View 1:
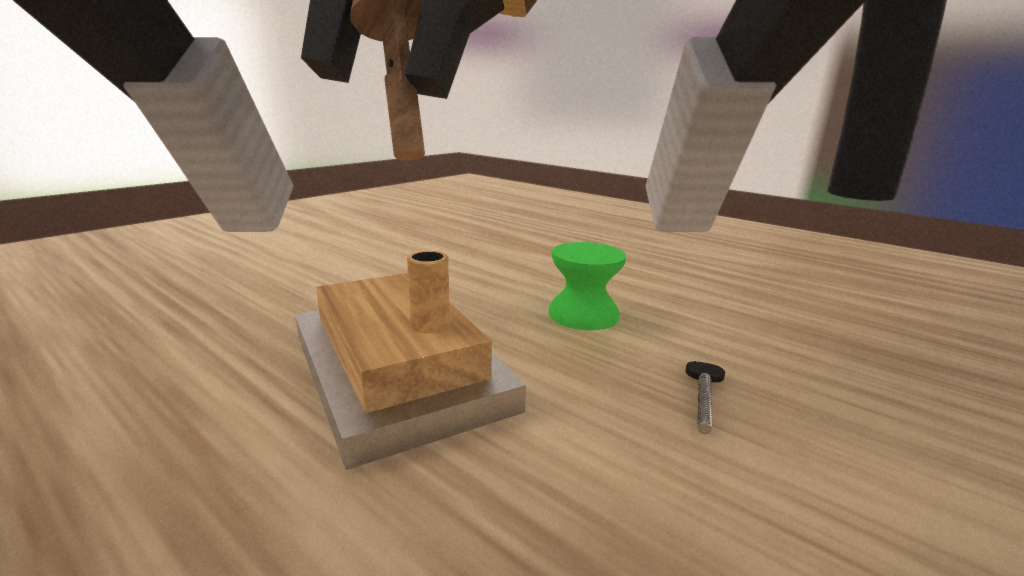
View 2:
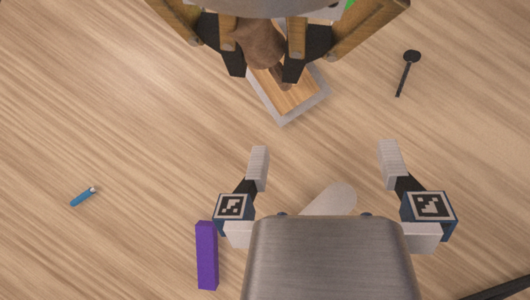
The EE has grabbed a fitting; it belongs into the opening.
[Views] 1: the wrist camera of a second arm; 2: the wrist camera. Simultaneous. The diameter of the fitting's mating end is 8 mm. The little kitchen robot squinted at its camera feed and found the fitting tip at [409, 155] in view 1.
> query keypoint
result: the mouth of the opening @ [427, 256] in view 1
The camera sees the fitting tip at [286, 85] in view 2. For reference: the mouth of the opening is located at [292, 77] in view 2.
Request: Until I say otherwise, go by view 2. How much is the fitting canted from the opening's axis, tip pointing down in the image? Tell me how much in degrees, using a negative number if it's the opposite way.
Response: 24
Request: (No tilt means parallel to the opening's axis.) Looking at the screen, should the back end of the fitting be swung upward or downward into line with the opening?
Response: downward
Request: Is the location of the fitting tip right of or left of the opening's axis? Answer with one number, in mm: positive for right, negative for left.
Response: -2
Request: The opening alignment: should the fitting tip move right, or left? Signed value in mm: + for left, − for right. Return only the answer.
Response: -2
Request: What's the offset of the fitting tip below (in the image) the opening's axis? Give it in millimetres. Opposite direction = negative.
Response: 7
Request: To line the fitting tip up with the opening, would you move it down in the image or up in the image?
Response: up
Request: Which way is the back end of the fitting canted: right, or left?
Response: It's canted left.
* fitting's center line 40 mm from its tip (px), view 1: [391, 8]
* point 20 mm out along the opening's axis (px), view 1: [425, 188]
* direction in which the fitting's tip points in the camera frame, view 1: [0.14, 0.99, -0.07]
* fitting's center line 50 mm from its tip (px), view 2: [254, 32]
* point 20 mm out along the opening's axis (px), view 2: [290, 74]
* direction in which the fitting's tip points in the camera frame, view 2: [0.35, 0.25, 0.90]
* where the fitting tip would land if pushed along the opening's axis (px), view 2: [289, 87]
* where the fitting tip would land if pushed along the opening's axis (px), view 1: [414, 264]
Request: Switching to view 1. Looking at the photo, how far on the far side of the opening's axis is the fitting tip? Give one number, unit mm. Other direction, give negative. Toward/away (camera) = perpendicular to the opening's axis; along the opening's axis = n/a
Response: -6
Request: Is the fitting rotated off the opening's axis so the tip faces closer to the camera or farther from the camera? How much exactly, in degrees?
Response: closer, 27°
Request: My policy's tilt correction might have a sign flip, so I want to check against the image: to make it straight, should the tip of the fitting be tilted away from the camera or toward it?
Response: The tip should be tilted away from the camera.
